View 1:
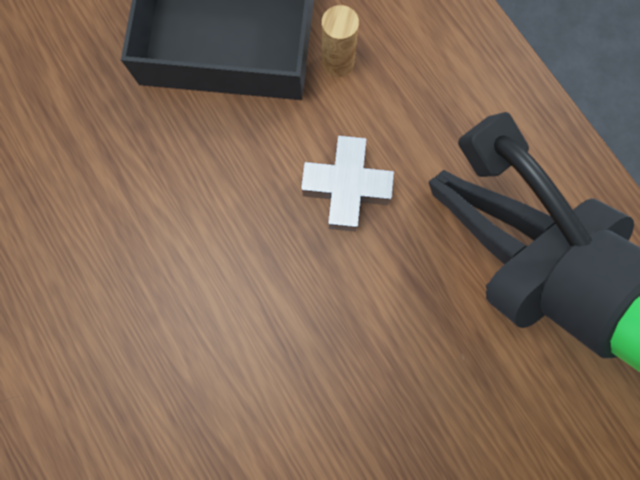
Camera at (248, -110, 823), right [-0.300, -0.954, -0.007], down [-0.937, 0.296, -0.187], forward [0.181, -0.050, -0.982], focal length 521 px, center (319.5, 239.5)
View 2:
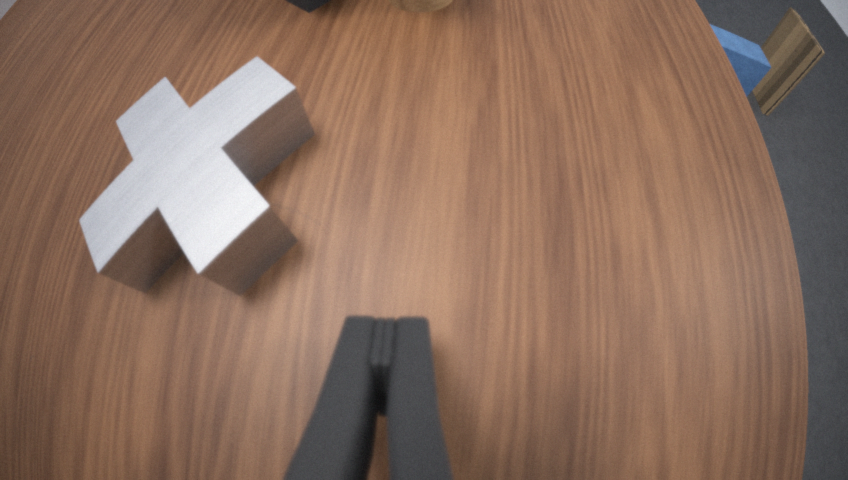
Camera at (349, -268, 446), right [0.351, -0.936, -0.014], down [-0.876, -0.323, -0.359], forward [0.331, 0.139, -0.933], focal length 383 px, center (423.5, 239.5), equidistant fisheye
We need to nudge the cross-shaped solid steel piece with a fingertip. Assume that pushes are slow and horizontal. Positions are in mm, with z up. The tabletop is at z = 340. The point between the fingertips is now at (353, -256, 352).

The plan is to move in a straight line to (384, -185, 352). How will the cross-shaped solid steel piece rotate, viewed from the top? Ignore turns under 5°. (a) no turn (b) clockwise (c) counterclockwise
c

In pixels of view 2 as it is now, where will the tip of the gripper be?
(227, 166)

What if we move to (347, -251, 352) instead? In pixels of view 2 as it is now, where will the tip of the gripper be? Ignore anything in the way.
(359, 363)
